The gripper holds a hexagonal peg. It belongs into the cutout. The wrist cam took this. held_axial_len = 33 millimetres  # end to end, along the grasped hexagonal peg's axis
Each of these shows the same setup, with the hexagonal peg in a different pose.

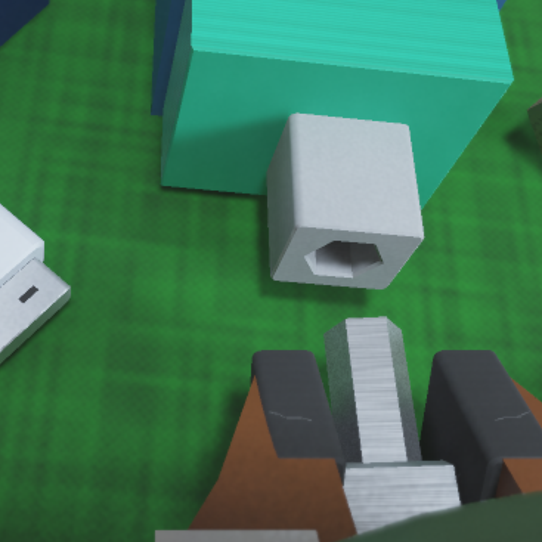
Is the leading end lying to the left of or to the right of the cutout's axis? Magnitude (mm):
Right, 1.8 mm
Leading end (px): (362, 332)
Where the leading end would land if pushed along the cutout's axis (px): (355, 256)

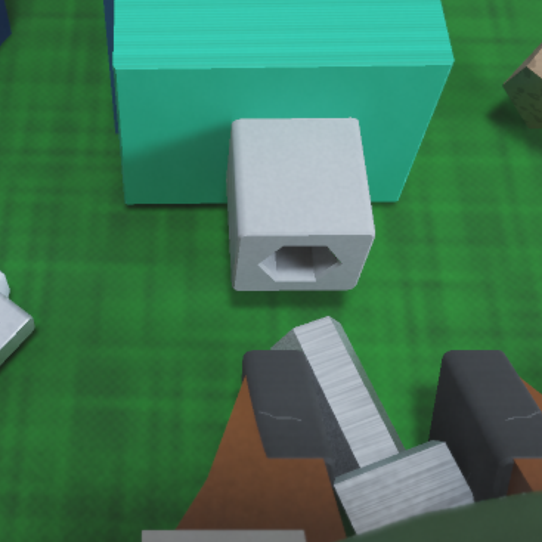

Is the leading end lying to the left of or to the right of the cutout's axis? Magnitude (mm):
Left, 0.2 mm

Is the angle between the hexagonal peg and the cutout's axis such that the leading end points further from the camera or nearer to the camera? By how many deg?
Nearer, 5 degrees
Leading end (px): (305, 335)
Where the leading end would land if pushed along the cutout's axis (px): (299, 270)

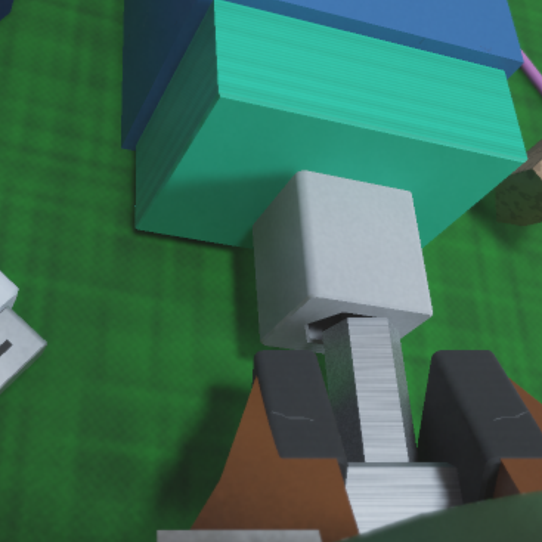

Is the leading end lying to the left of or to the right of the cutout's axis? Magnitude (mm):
Right, 2.5 mm

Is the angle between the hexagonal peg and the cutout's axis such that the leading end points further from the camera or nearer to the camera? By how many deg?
0 degrees
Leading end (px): (360, 332)
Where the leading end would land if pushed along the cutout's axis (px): (360, 331)

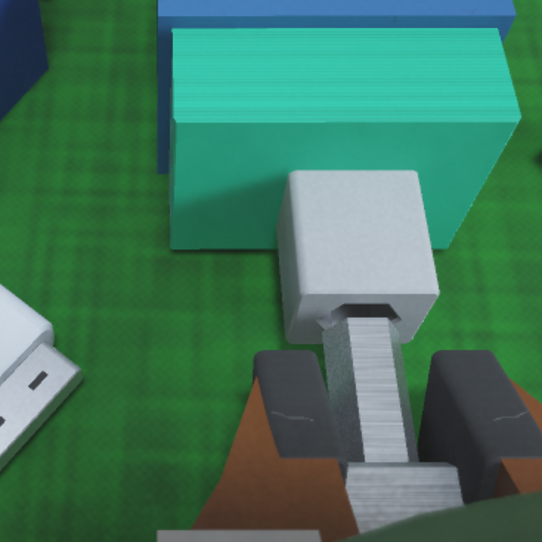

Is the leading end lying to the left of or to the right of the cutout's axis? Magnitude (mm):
0.0 mm

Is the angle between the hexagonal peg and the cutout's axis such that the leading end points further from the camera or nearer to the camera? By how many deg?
0 degrees
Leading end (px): (360, 332)
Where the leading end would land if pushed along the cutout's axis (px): (358, 320)

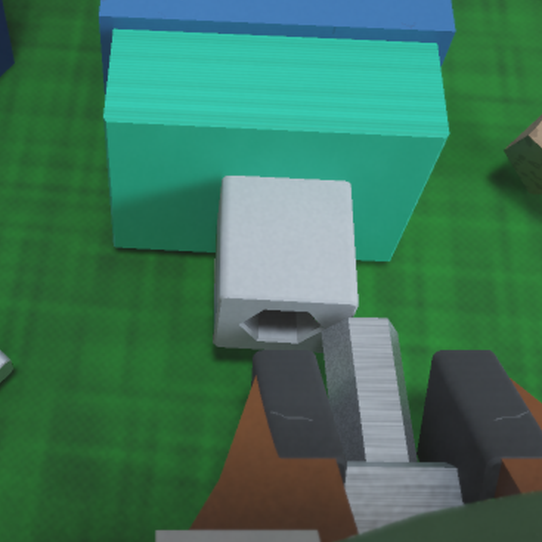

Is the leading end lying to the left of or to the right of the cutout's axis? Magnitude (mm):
Right, 11.9 mm

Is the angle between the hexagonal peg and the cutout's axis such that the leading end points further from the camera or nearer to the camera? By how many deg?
Nearer, 1 degree
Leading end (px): (359, 332)
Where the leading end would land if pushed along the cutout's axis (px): (359, 327)

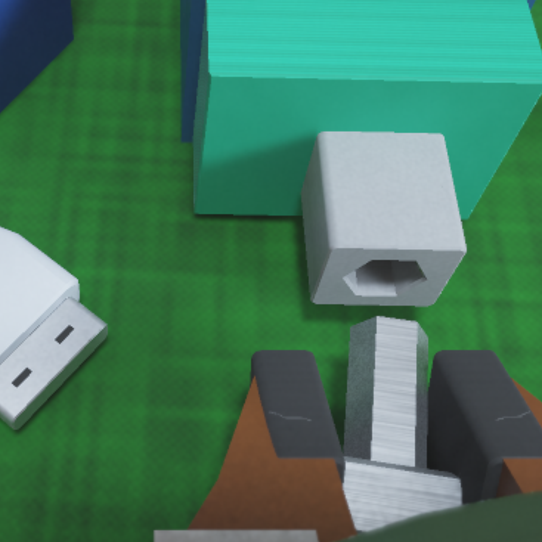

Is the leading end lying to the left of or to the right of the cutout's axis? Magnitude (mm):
Left, 0.5 mm

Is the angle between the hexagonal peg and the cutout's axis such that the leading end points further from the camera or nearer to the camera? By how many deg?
Nearer, 1 degree
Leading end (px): (389, 332)
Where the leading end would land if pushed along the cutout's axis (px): (382, 283)

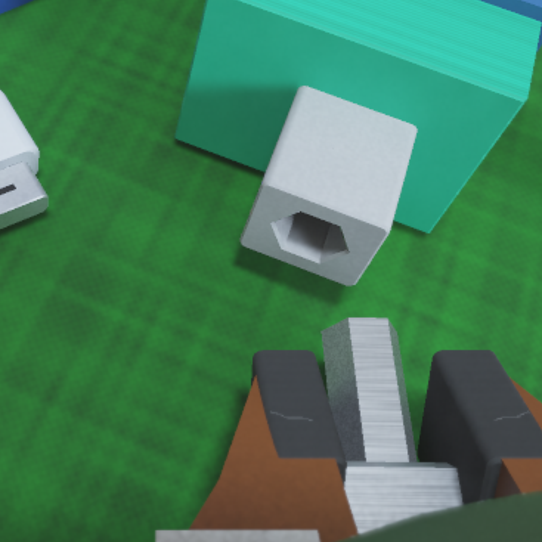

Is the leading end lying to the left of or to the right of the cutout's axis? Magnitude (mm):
Right, 11.5 mm

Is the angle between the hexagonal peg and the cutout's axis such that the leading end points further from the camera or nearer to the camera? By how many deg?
Nearer, 4 degrees
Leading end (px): (359, 332)
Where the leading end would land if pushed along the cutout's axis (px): (375, 273)

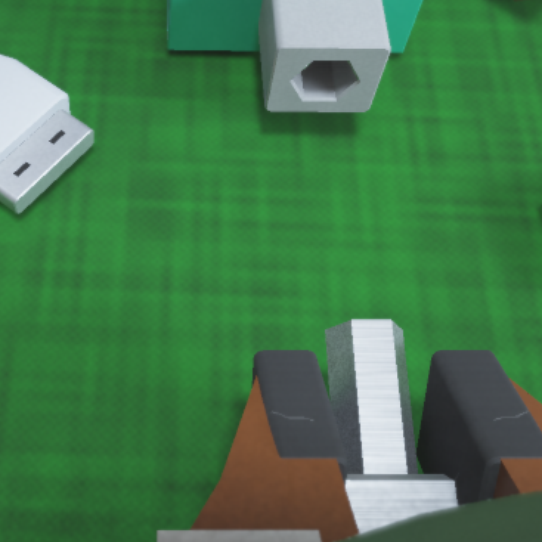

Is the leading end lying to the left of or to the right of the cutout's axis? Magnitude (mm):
Right, 1.0 mm

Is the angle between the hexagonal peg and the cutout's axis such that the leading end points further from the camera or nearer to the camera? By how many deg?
Nearer, 8 degrees
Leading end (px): (363, 329)
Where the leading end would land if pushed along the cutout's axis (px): (328, 63)
